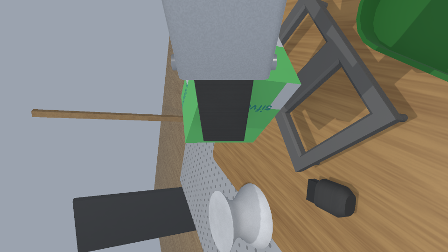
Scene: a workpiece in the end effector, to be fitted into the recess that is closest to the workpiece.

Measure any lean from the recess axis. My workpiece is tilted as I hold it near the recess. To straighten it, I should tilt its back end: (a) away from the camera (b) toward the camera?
b
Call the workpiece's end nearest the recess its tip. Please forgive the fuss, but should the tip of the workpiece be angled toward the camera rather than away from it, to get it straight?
No
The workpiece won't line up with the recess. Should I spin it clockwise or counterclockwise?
Spin it 3° clockwise.
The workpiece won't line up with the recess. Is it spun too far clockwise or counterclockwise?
It's spun 3° too far counterclockwise.
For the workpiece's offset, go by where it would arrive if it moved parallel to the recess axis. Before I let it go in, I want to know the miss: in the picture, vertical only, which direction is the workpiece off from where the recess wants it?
Up
